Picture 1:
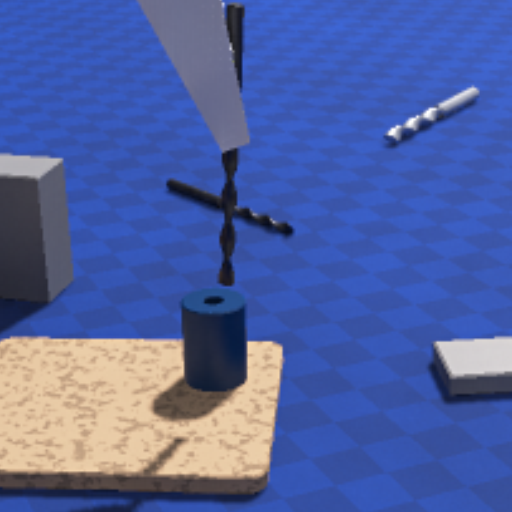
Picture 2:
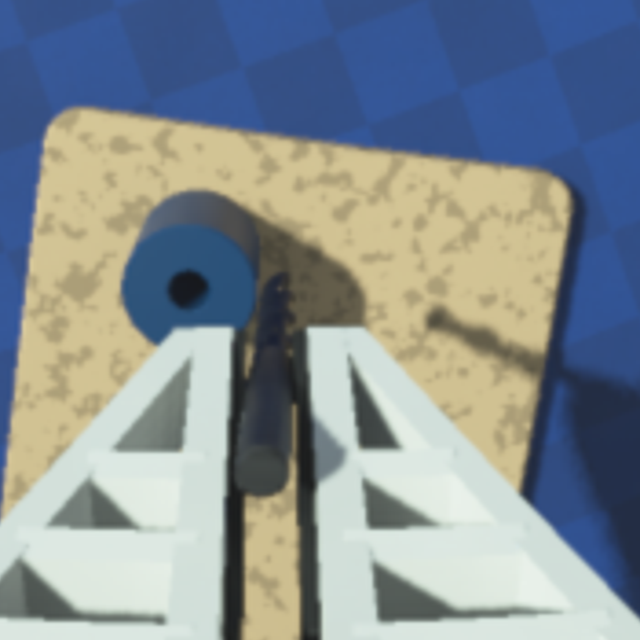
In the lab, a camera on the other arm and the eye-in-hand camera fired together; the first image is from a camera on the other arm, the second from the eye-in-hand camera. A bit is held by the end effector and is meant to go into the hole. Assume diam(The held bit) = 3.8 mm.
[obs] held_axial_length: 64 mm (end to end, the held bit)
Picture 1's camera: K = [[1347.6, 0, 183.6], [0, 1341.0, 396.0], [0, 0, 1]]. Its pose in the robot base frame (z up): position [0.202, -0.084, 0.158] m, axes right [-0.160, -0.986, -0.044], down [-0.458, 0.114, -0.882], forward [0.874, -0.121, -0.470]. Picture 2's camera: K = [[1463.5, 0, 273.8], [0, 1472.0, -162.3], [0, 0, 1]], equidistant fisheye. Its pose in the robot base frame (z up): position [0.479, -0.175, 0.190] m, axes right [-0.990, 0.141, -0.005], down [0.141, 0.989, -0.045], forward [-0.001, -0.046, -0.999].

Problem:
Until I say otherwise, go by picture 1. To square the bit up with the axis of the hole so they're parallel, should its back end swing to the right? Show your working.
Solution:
Leading end at (226, 284)
50 mm back along its center line: (233, 68)
If it were straight, that would be at (219, 70)
The difference has a component of 14.1 px to the right
At about 4.67 px/mm, that's 14.1 / 4.67 = 3.0 mm
Its back end leans asin(3.0 / 50) = 3° that way, so its leading end points to the left
Final answer: no

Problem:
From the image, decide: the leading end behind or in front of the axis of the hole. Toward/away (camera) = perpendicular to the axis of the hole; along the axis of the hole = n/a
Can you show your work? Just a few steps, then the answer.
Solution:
Picture 1: leading end at (226, 284), hole at (213, 300)
Picture 2: leading end at (279, 286), hole at (189, 291)
Let g be the gap along the axis, d the offset away from picture 1's camera, and s the offset to the right in picture 1
s ≈ 3.2 mm
In picture 1 it looks 3.5 mm out along the axis: 0.91 g + 0.41 d = 3.5
In picture 2 it looks 9.4 mm across the axis (right is positive): -0.98 d - 0.21 s = 9.4
Solving: g = 8.5 mm, d = -10.3 mm
Final answer: in front

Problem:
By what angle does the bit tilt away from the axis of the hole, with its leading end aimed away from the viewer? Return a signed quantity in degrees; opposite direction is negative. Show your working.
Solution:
Leading end at (226, 284)
50 mm back along its center line: (233, 68)
If it were straight, that would be at (219, 70)
The difference has a component of 1.1 px away from the viewer
At about 1.19 px/mm, that's 1.1 / 1.19 = 0.9 mm
Its back end leans asin(0.9 / 50) = 1° that way, so its leading end points toward the viewer
Final answer: -1

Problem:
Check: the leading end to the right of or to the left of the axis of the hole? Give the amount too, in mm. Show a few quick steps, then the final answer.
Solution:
Leading end at (226, 284), hole at (213, 300)
Gap along the axis ≈ 8.5 mm
Pushed straight in, it lands at (227, 317)
Its miss has a component of 13.3 px to the right
Scale that way ≈ 4.21 px/mm
Offset = 13.3 / 4.21 = 3.2 mm
Final answer: right, 3.2 mm
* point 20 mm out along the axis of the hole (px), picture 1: (210, 222)
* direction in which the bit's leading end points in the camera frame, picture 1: [-0.02, 0.89, 0.45]
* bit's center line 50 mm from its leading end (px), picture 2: (267, 416)
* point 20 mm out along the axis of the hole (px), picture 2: (176, 341)
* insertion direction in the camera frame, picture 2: [0.01, 0.05, 1.00]
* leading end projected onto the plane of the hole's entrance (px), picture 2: (280, 267)
